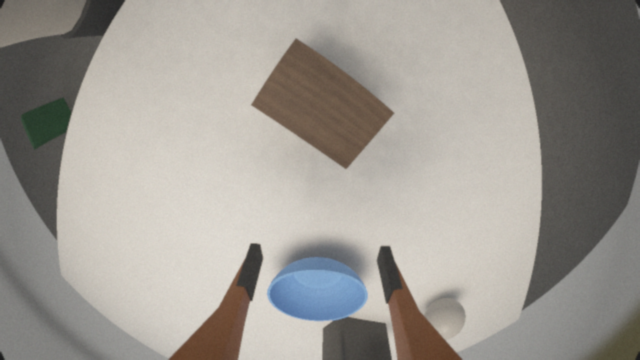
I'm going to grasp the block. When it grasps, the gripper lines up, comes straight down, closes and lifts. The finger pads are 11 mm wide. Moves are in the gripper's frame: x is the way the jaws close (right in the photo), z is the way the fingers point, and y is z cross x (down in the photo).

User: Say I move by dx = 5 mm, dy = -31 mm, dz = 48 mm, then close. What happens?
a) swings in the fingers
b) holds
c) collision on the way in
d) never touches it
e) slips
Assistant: d

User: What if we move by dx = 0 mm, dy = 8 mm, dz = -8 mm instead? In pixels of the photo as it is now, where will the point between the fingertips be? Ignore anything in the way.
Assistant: (319, 272)

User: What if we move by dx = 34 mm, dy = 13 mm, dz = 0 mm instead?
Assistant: (373, 267)

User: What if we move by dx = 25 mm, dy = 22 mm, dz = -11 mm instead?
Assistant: (359, 290)

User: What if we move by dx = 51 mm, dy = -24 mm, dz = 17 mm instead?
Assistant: (405, 204)

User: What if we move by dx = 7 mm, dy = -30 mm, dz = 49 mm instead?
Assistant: (331, 170)

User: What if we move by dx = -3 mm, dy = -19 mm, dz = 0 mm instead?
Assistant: (315, 229)

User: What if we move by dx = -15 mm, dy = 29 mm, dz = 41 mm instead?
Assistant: (301, 240)

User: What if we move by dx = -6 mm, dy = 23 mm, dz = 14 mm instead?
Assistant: (312, 261)
